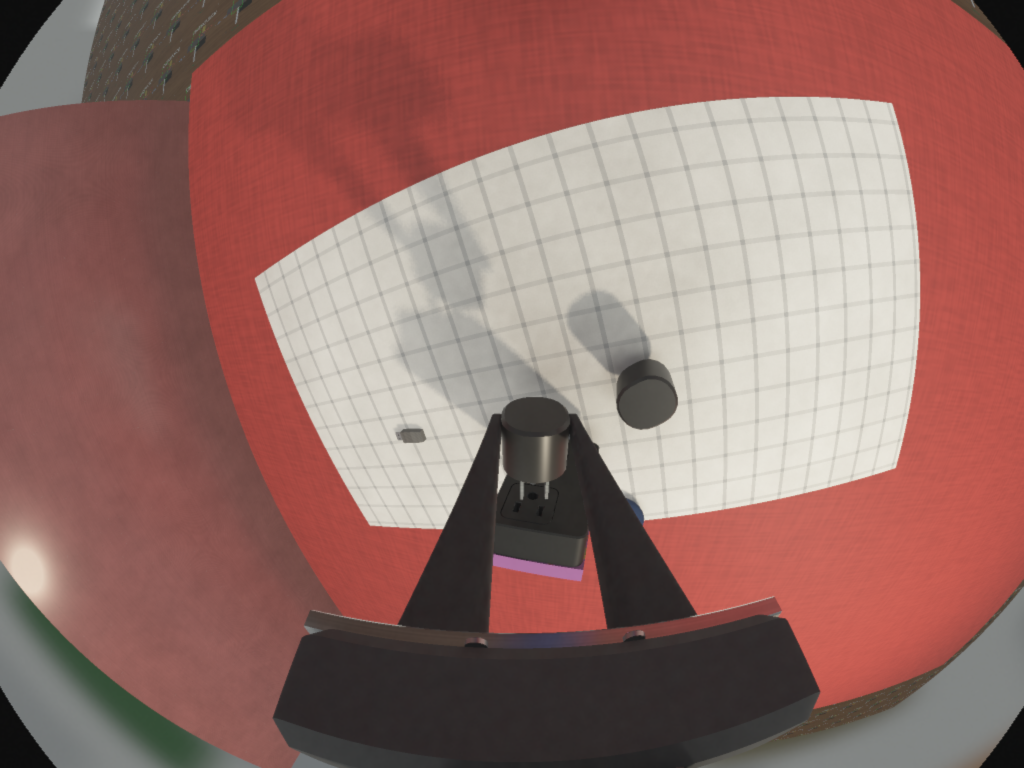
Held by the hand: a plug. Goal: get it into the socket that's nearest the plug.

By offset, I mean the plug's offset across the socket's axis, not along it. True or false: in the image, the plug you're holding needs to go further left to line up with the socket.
True

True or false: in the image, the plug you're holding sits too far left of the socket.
False

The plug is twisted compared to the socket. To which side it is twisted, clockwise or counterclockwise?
Counterclockwise

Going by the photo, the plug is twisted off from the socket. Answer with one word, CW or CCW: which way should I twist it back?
CW

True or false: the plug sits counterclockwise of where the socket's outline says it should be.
True.
